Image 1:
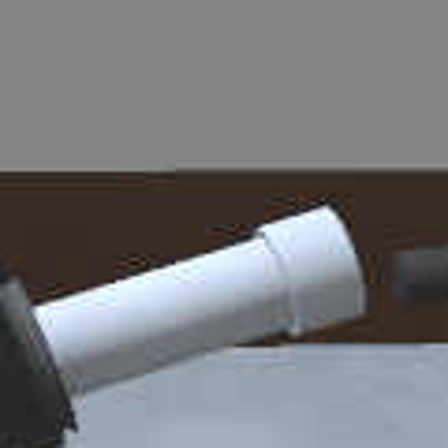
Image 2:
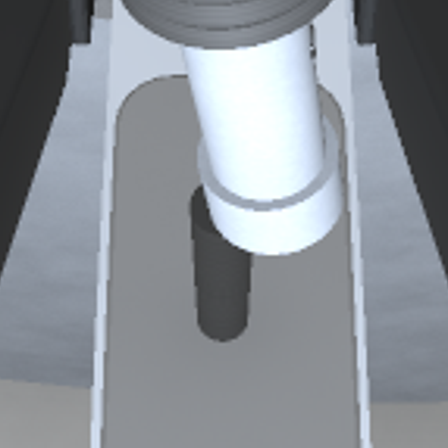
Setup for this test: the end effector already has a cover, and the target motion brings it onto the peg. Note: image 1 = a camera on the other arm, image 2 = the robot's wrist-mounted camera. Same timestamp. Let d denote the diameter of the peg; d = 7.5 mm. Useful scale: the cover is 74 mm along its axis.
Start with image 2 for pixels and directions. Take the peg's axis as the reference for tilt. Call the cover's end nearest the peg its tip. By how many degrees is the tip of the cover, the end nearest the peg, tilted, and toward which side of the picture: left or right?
8° to the right
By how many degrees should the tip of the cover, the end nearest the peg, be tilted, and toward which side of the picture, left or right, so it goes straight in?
8° to the left
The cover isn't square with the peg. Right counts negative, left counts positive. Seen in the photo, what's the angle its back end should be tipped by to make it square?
-8°
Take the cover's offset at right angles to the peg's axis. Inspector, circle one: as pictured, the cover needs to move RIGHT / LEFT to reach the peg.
Left
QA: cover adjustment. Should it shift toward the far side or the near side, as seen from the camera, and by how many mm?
Far side, 1.1 mm
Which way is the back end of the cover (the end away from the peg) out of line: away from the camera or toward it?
Away from the camera
